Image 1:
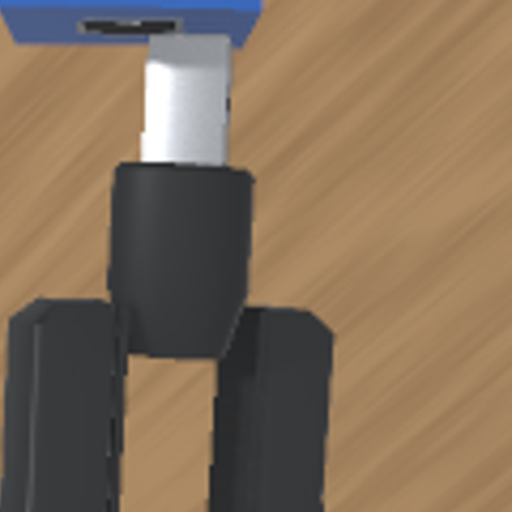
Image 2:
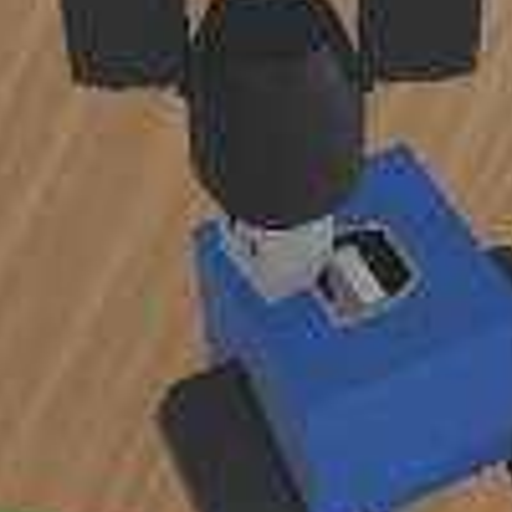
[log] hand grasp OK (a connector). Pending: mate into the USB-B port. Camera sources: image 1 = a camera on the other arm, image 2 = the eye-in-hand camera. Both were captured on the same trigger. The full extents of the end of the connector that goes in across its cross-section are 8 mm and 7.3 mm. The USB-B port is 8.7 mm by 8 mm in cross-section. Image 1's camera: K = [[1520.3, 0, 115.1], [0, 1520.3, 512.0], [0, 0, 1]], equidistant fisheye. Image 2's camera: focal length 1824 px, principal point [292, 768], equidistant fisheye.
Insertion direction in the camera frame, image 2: [0.03, 0.38, 0.93]
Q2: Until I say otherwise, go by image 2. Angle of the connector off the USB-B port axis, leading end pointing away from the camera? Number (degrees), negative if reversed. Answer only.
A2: -2
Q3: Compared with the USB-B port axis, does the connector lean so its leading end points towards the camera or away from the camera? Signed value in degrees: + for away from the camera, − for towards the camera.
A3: -2
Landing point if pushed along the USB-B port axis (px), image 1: [191, 35]
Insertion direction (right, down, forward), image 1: [0.02, -0.99, -0.16]
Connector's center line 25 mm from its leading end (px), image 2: [273, 57]
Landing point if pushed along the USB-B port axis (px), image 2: [279, 261]
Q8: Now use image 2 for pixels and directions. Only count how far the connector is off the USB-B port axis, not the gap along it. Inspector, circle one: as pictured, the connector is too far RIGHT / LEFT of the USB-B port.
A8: Left
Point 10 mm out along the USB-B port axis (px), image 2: [357, 196]
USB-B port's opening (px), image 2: [358, 268]
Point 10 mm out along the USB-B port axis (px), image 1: [127, 137]
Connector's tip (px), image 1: [191, 38]
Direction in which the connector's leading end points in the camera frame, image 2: [0.01, 0.40, 0.92]
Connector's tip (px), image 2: [279, 259]
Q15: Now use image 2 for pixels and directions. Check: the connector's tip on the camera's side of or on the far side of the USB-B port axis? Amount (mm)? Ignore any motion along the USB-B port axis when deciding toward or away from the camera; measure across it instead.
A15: Far side, 1.1 mm
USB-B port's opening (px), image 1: [129, 27]
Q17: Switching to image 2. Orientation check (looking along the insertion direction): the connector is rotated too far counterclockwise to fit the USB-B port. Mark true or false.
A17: True
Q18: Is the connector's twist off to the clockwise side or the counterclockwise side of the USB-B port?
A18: counterclockwise
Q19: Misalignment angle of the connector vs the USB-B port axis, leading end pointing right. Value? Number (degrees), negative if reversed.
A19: -1
